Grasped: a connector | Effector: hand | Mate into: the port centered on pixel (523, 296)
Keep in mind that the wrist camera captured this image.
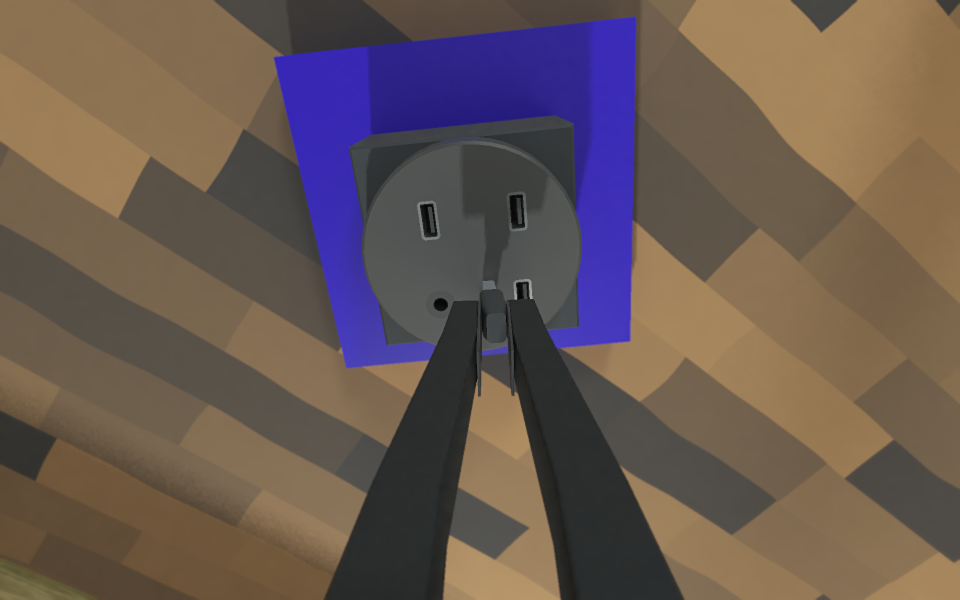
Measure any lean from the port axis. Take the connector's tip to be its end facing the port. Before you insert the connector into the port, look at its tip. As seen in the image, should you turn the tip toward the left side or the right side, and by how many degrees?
The right side, 4 degrees
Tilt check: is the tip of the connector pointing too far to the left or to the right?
left
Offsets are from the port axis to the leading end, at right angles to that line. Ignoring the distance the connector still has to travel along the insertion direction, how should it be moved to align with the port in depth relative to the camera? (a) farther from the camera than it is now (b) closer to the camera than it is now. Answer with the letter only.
a
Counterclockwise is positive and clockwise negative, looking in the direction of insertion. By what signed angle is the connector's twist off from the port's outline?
-4°
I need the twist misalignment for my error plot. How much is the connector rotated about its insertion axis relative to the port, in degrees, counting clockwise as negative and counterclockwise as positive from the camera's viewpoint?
-4°
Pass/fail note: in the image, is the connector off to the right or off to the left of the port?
Off to the left
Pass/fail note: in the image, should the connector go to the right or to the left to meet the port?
To the right
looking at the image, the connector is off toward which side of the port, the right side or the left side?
the left side
